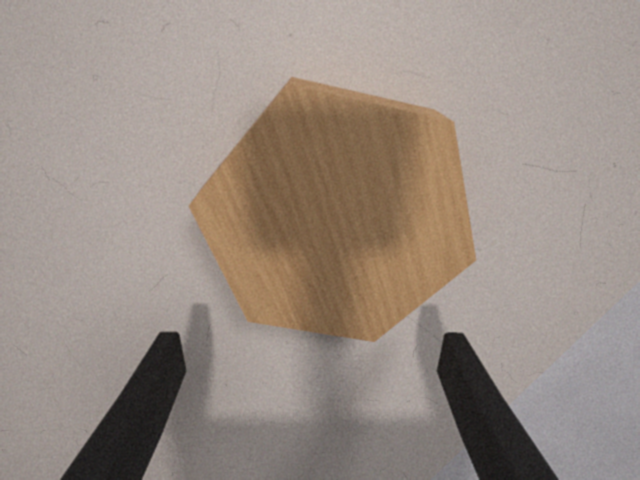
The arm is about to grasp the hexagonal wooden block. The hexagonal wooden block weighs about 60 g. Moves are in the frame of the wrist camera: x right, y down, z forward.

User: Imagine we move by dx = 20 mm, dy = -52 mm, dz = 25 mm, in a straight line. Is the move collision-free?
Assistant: No.

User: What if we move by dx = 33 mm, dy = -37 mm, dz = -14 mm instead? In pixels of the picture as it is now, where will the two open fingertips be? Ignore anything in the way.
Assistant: (288, 232) and (576, 234)

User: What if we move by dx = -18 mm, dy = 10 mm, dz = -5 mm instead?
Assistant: (118, 391) and (385, 392)
